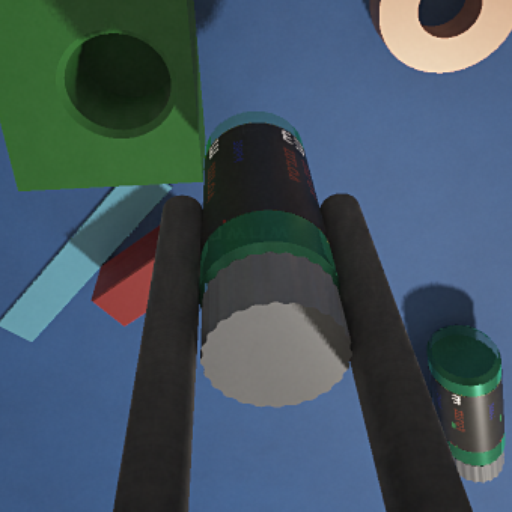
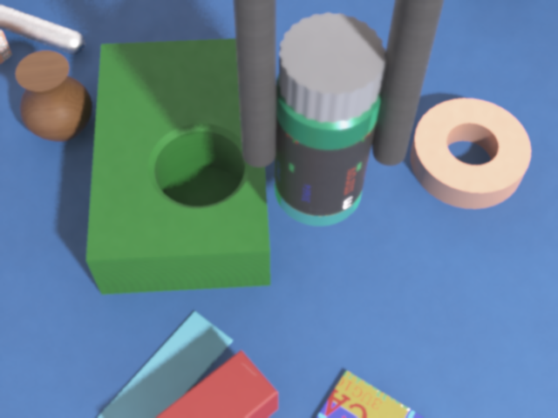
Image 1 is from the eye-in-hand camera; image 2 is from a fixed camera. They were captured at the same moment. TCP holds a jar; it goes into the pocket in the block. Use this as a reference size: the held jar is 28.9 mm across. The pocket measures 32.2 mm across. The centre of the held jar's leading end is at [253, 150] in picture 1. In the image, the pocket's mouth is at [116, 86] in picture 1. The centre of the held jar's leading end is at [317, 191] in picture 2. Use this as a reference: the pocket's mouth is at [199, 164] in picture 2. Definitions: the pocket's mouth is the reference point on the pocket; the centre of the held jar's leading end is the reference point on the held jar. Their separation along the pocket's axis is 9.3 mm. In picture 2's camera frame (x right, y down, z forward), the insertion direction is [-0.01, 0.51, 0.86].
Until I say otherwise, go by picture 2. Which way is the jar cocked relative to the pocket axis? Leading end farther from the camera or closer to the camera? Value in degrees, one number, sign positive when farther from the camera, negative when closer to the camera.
+1
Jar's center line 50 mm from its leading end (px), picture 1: [267, 278]
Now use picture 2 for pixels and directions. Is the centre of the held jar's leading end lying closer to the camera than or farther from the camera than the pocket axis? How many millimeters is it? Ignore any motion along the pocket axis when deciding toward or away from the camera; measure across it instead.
Closer, 18.4 mm
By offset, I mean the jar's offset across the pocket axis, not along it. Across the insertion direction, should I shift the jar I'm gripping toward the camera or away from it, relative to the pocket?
I should shift it away from the camera.
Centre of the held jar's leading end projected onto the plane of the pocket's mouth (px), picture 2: [316, 205]
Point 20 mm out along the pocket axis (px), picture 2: [194, 131]
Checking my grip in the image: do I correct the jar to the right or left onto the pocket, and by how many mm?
Left, 40.2 mm
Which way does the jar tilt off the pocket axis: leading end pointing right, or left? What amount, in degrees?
0°
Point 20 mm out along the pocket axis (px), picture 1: [103, 118]
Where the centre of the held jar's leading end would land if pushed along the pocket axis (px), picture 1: [252, 134]
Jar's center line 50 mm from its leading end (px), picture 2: [327, 97]
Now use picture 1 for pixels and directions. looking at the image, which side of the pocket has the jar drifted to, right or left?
right
